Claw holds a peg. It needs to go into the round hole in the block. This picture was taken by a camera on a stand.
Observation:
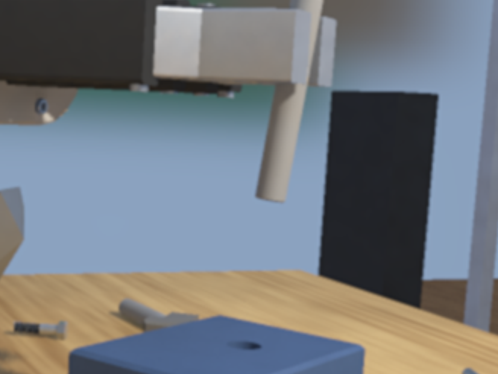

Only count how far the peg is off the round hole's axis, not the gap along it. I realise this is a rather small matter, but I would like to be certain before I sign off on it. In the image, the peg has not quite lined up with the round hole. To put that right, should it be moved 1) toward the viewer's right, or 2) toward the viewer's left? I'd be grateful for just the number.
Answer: 2
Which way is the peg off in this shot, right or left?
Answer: It's off to the right.
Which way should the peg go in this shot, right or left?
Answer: It should go left.
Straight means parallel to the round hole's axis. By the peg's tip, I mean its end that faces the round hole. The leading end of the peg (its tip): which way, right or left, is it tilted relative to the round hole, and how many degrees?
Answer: Left, 7°
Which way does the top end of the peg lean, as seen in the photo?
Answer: Right
